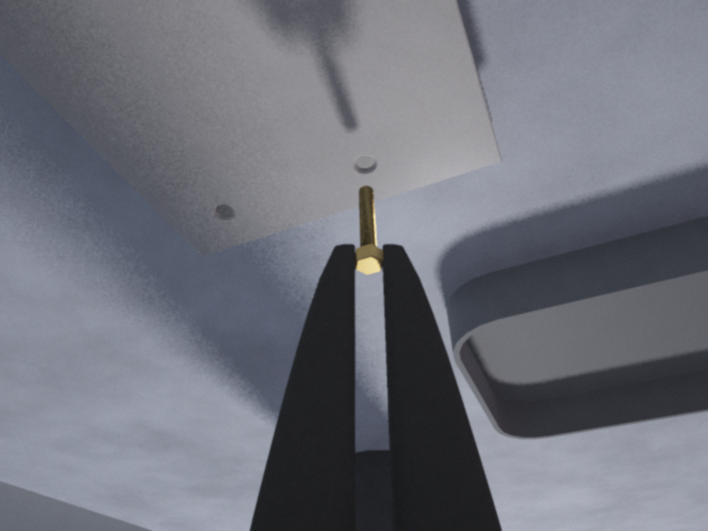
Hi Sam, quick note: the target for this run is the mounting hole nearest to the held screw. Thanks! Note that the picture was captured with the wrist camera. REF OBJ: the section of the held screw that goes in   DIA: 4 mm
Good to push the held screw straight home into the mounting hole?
Yes. It's lined up and straight, so slide it straight in.
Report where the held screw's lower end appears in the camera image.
(366, 190)
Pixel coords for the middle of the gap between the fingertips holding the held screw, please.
(368, 250)
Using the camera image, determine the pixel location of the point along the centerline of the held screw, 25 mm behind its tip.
(369, 265)
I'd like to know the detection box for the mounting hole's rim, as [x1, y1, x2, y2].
[355, 156, 374, 172]
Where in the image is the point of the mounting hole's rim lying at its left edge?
(355, 164)
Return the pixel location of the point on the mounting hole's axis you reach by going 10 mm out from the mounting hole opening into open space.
(366, 189)
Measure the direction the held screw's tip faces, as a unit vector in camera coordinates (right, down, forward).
[-0.01, -0.77, 0.64]
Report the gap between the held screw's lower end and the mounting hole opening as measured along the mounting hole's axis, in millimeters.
10.3 mm
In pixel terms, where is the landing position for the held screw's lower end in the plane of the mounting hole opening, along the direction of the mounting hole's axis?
(365, 164)
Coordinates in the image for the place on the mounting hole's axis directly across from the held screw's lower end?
(366, 190)
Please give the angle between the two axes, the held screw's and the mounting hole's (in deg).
0.0°
